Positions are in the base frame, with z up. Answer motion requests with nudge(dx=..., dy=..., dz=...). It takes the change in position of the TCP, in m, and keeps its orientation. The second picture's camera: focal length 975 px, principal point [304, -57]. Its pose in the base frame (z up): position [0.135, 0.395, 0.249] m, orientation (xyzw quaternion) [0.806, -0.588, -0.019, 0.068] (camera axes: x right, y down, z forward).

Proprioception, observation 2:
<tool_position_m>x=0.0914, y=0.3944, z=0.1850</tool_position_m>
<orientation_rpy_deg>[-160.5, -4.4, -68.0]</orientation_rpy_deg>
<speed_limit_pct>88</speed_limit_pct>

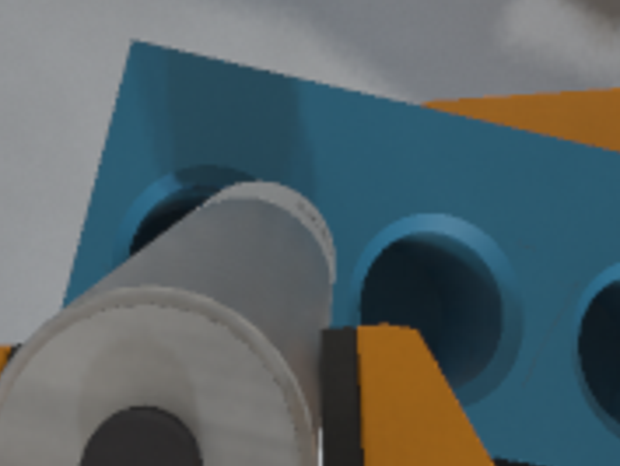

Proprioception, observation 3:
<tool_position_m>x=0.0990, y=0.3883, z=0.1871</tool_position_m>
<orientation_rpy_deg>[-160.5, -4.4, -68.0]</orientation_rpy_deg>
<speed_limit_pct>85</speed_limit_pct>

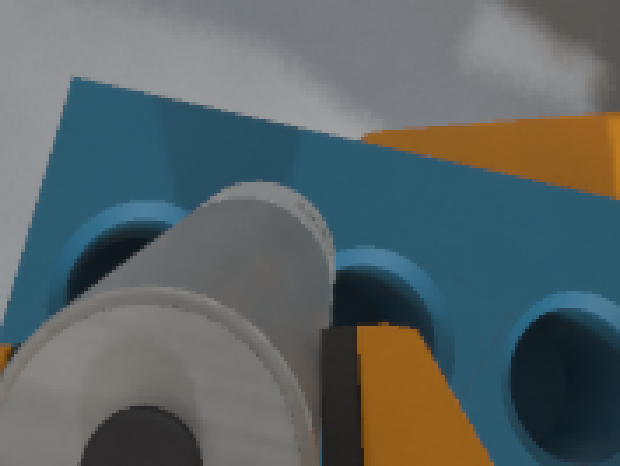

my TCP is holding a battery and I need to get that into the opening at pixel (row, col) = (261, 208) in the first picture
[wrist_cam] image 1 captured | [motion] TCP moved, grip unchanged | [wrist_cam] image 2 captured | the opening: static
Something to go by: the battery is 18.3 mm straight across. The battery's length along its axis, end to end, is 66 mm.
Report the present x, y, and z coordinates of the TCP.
x=0.0990, y=0.3883, z=0.1871

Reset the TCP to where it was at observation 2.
nudge(dx=-0.0076, dy=0.0061, dz=-0.0021)

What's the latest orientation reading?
[-160.5, -4.4, -68.0]
